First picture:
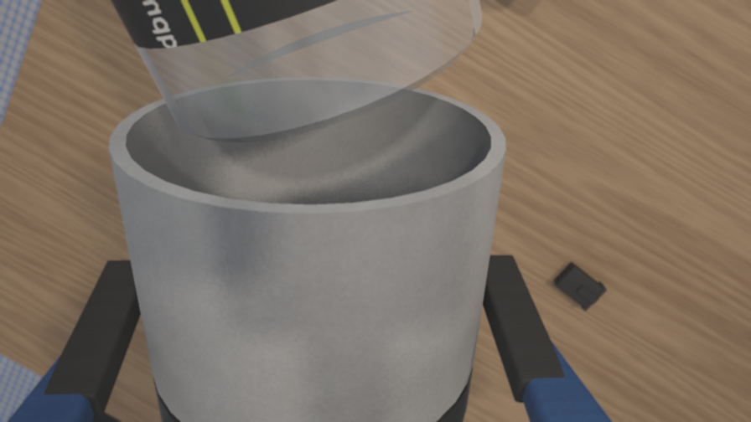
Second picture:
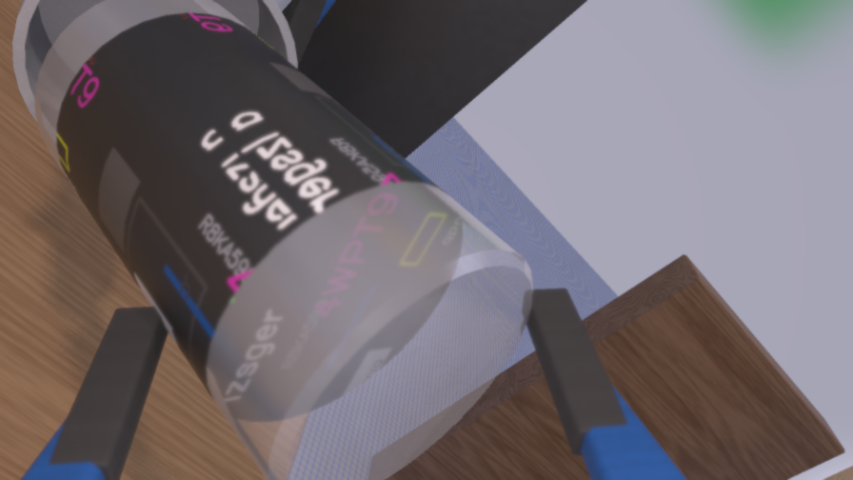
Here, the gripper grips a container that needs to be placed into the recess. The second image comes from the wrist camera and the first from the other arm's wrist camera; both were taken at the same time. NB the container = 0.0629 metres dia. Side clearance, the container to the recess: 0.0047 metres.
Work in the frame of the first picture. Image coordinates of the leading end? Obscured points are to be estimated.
(328, 66)

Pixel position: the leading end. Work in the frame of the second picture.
(156, 96)

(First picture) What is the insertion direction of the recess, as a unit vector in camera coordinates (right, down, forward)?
[-0.04, 0.89, 0.46]

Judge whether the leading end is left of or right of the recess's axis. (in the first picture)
Right

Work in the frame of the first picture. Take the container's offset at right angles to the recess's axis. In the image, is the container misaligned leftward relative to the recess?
No

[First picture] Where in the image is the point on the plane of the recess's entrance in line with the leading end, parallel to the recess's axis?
(328, 121)

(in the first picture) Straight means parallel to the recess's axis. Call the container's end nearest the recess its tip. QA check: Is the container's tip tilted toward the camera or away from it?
The tip is tilted 4.3° away from the camera.

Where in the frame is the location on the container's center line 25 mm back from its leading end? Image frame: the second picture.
(196, 140)

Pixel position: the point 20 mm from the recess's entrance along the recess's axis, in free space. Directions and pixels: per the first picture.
(313, 24)

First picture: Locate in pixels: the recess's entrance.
(314, 125)

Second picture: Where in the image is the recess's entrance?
(167, 75)

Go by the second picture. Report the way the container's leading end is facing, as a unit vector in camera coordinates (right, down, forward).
[-0.64, -0.58, 0.51]

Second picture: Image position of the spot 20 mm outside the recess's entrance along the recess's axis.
(173, 105)

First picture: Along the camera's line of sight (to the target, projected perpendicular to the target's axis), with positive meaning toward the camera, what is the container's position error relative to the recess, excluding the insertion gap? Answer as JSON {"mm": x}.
{"mm": -2.7}

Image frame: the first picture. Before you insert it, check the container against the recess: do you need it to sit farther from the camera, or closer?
Closer

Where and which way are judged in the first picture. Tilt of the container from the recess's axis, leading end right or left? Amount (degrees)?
19.1° right

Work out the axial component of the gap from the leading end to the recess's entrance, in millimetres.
11.4

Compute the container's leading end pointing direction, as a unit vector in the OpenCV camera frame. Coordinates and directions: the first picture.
[0.29, 0.80, 0.53]

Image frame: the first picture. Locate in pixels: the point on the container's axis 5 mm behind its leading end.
(319, 43)

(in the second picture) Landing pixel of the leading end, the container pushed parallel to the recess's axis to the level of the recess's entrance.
(154, 79)

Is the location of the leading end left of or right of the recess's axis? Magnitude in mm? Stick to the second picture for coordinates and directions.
3.8 mm left

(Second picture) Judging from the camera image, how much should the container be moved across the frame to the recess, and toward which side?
3.8 mm toward the right

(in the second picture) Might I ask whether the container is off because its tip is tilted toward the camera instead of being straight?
Yes

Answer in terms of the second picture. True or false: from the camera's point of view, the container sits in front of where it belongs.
False

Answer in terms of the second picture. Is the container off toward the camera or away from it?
away
